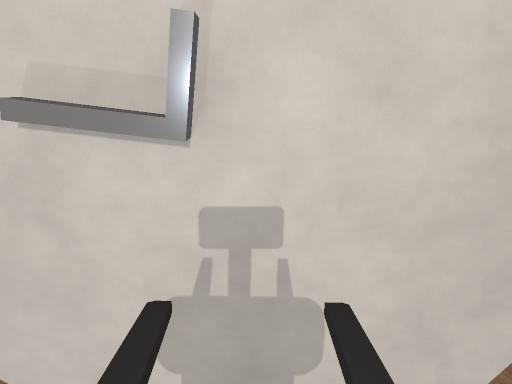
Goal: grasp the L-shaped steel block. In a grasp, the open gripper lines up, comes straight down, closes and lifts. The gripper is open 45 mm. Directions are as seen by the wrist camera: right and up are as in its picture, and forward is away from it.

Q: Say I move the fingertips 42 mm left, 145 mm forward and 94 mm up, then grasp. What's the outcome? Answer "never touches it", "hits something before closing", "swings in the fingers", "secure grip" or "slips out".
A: secure grip
